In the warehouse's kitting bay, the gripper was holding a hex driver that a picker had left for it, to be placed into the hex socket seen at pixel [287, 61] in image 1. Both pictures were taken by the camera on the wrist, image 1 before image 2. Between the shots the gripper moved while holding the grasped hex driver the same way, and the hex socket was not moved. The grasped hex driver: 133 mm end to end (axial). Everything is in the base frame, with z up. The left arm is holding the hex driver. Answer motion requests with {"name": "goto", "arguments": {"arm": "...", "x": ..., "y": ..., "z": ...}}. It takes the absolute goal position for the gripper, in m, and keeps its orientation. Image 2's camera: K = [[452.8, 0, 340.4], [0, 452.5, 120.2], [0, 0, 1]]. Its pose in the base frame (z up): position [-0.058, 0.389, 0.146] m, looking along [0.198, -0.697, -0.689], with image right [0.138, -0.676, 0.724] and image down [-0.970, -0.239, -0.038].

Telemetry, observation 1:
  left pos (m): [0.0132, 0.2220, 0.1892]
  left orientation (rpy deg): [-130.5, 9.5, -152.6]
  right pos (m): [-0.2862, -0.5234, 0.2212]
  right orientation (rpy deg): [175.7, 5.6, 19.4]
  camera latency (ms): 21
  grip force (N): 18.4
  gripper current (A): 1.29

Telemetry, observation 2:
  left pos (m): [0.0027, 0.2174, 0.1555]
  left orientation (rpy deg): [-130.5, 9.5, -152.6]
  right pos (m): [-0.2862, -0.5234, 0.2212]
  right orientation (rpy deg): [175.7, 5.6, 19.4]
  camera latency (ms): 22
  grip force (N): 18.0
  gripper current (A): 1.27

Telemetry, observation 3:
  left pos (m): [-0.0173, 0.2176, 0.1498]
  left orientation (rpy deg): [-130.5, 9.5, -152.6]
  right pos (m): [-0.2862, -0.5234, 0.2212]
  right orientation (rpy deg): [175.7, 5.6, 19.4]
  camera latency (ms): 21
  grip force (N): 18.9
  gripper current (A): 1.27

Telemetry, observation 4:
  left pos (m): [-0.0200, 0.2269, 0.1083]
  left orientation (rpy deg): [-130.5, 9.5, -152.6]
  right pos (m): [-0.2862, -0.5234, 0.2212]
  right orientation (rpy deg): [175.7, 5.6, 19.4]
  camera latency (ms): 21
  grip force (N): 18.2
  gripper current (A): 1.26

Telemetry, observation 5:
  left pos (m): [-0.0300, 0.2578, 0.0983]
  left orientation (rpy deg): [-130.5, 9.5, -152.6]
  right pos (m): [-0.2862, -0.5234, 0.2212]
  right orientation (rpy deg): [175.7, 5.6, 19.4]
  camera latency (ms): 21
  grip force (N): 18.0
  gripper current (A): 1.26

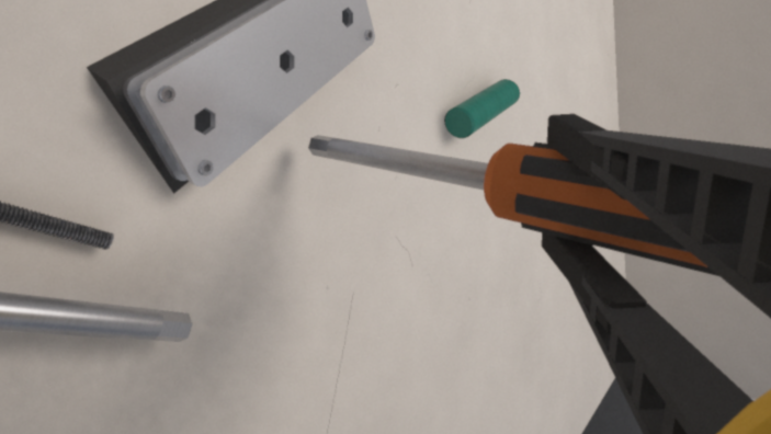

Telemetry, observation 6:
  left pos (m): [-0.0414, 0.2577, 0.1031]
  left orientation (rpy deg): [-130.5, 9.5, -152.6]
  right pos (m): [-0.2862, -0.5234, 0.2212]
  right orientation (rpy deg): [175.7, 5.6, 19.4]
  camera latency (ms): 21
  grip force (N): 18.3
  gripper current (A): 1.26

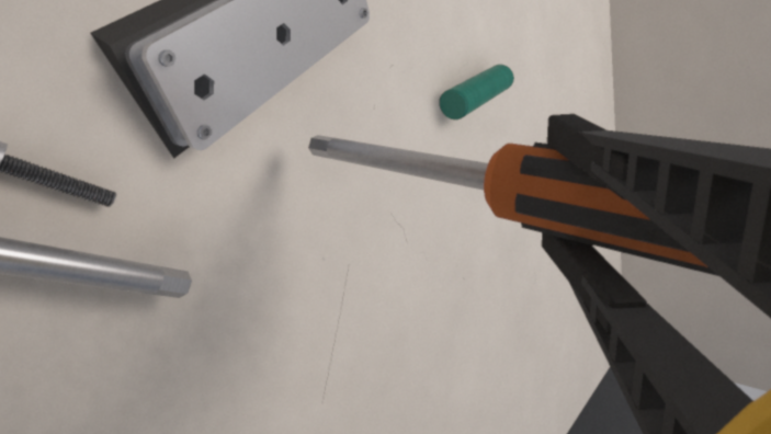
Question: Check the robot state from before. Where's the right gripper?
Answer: [-0.2862, -0.5234, 0.2212]

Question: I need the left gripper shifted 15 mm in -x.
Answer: {"name": "goto", "arguments": {"arm": "left", "x": -0.0564, "y": 0.2577, "z": 0.1031}}

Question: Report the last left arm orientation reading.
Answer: [-130.5, 9.5, -152.6]
